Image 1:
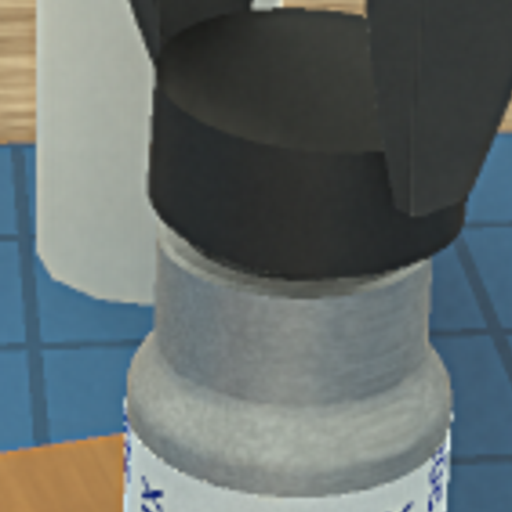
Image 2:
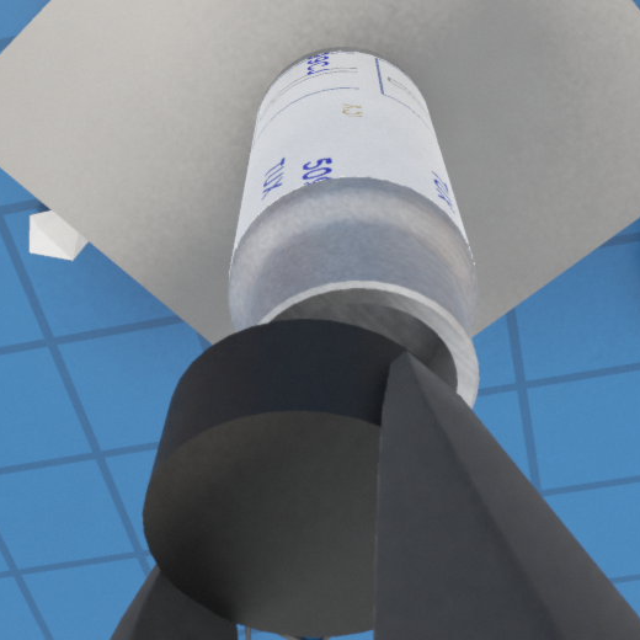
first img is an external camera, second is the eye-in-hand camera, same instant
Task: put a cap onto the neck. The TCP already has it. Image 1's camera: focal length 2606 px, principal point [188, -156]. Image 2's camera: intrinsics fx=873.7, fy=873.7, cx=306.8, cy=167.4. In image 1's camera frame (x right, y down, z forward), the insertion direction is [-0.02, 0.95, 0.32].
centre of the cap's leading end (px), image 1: [306, 196]
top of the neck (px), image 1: [294, 226]
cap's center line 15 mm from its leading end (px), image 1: [315, 91]
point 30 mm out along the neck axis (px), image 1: [302, 14]
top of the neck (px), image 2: [357, 386]
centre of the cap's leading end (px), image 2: [310, 432]
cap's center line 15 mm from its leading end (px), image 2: [305, 520]
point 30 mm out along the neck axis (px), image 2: [367, 553]
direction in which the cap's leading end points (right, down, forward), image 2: [0.05, -0.47, 0.88]
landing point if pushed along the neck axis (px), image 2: [311, 395]
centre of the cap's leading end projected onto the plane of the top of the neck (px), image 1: [304, 252]

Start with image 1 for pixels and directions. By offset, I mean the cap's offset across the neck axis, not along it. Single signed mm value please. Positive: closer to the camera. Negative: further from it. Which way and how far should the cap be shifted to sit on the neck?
-7.0

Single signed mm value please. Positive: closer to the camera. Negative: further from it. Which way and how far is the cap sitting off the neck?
7.0

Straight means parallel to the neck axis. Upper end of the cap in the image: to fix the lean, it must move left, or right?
left

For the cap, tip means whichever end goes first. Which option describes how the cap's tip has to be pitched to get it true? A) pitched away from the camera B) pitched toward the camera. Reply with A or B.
B
